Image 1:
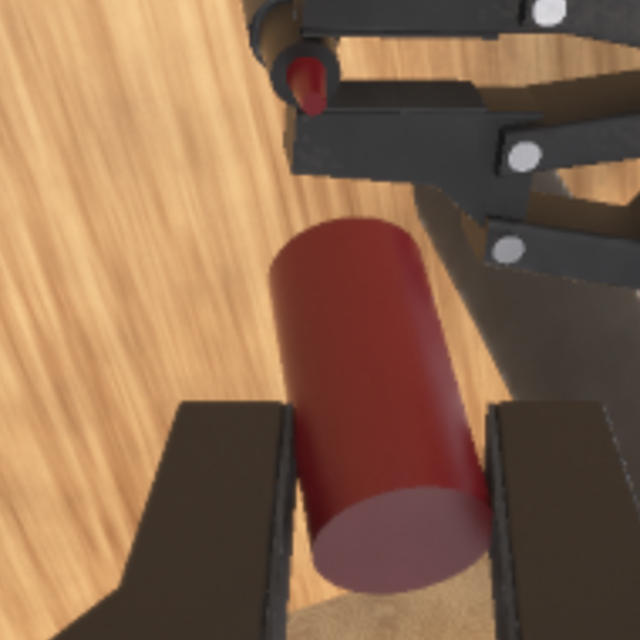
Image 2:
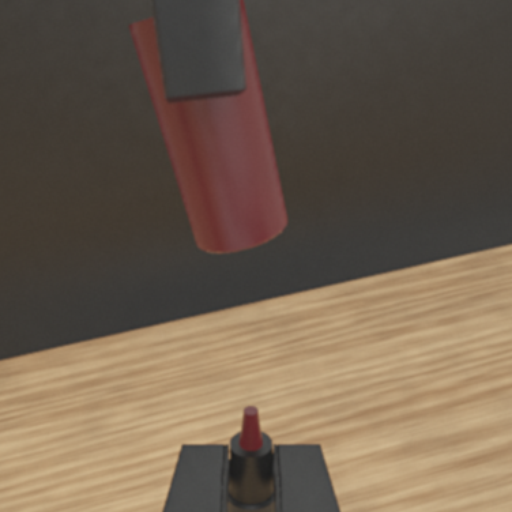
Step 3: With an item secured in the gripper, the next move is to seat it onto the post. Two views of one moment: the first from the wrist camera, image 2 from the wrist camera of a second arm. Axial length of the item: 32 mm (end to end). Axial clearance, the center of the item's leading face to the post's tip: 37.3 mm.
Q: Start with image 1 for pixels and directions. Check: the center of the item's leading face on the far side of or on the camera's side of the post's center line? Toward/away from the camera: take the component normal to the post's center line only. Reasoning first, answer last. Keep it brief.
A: Image 1: leading end at [345, 271], post at [313, 104]
Image 2: leading end at [241, 232], post at [250, 410]
Let g be the gap along the axis, d the offset away from image 1's camera, and s the offset to the right in image 1
s ≈ -1.4 mm
In image 1 it looks 17.2 mm out along the axis: 0.44 g + 0.9 d + 0.01 s = 17.2
In image 2 it looks 30.3 mm out along the axis: 0.8 g - 0.18 d - 0.58 s = 30.3
Solving: g = 37.1 mm, d = 1.0 mm
So: Far side
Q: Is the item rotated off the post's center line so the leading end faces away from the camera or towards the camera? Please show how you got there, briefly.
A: Leading end at [345, 271]
30 mm back along its center line: [399, 521]
If it were straight, that would be at [394, 466]
The difference has a component of 61.7 px away from the camera
At about 8.91 px/mm, that's 61.7 / 8.91 = 6.9 mm
Its tail end leans asin(6.9 / 30) = 13° that way, so its leading end points towards the camera
So: Towards
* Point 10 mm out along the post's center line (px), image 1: [323, 139]
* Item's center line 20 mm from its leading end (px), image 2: [209, 105]
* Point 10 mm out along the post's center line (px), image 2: [250, 369]
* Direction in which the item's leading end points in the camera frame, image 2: [0.24, 0.78, 0.58]
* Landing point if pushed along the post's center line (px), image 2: [244, 407]
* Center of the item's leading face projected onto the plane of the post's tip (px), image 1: [304, 114]
